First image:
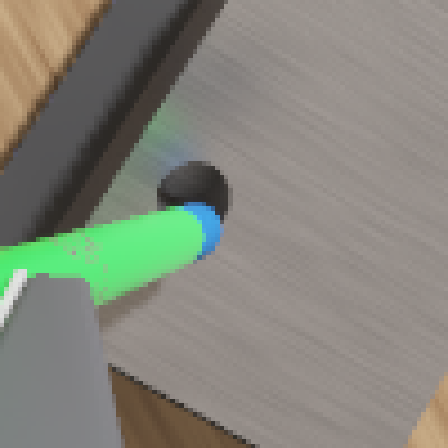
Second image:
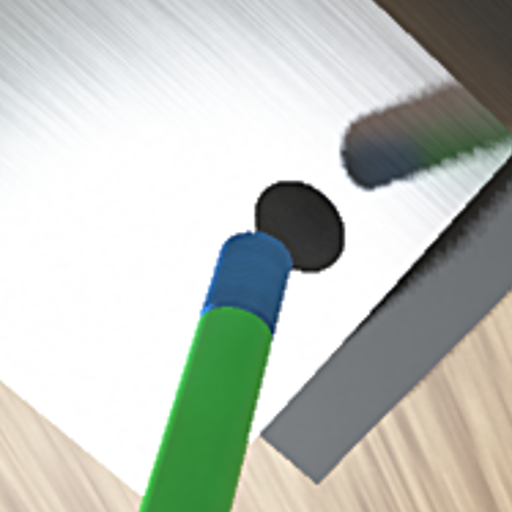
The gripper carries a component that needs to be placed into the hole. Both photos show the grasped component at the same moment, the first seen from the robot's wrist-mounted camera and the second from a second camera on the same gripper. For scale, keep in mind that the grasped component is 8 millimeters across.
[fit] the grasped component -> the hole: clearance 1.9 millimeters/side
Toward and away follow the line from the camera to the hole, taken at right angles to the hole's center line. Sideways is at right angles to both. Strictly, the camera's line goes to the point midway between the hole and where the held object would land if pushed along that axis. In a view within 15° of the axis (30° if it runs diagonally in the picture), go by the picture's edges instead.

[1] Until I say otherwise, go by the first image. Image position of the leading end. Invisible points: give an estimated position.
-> (196, 230)
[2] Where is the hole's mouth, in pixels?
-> (193, 199)
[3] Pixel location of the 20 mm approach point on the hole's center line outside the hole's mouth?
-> (199, 233)
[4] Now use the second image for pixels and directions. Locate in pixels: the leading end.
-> (257, 254)
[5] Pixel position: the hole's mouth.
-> (299, 227)
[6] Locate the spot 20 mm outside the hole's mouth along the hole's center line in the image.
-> (221, 301)
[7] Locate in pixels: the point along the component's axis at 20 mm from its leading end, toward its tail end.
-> (222, 379)
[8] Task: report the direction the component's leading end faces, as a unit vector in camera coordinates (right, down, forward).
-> [0.04, -0.74, 0.68]
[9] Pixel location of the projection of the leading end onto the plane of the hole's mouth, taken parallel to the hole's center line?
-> (301, 213)
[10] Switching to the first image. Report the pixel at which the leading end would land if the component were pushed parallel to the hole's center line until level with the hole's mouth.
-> (192, 210)
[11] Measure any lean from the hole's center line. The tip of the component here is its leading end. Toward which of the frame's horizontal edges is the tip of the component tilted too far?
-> Toward the bottom edge
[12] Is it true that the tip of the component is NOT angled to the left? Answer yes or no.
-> yes
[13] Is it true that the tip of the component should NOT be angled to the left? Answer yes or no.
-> no
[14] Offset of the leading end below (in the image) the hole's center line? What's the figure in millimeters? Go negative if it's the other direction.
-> 2
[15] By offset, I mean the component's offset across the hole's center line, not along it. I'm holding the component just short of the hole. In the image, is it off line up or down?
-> down
